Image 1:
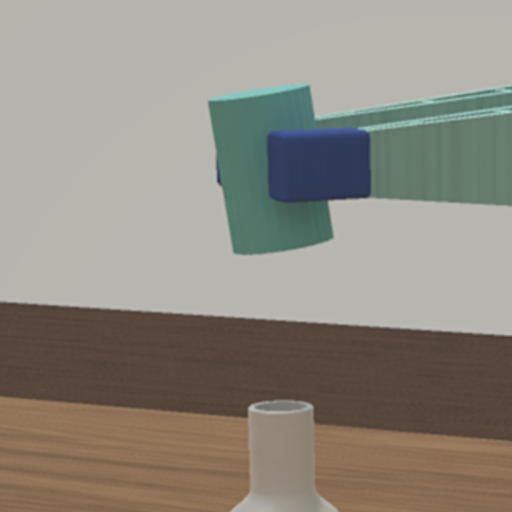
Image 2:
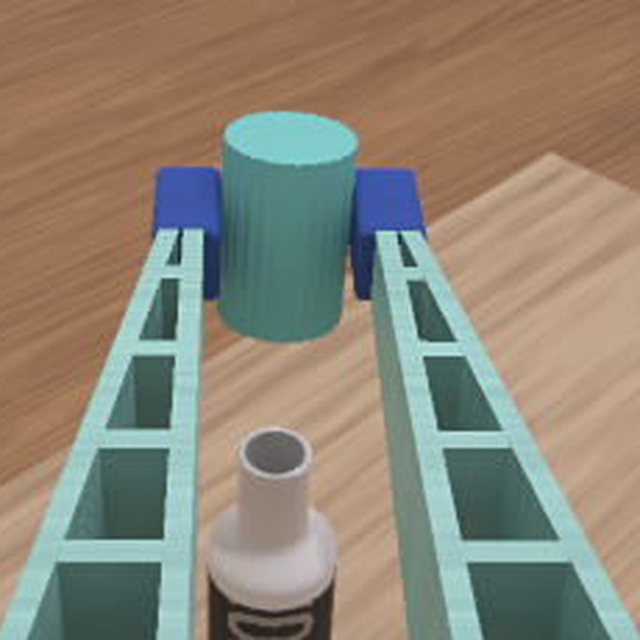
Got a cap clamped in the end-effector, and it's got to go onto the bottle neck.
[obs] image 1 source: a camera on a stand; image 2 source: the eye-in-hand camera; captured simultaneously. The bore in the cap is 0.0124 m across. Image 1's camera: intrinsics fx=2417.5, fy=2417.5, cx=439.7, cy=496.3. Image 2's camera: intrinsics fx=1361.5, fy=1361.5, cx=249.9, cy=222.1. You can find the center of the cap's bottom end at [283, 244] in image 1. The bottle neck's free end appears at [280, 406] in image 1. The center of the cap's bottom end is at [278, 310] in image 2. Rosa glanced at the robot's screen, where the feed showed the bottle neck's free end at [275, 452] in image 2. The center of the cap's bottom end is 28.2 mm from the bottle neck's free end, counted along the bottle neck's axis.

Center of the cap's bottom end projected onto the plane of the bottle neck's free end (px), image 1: [287, 406]
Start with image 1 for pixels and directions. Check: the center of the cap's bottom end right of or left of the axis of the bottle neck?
Right
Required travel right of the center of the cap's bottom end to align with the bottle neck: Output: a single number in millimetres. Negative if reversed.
-1.1
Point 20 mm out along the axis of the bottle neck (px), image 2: [278, 350]
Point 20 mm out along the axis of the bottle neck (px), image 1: [278, 292]
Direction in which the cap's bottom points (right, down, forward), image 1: [0.15, 0.96, 0.24]
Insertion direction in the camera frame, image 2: [-0.01, 0.82, 0.57]
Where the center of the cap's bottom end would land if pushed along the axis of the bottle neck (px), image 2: [274, 457]
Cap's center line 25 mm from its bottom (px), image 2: [290, 145]
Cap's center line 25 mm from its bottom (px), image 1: [259, 99]
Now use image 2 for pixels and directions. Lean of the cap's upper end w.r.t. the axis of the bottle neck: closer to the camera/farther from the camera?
Farther
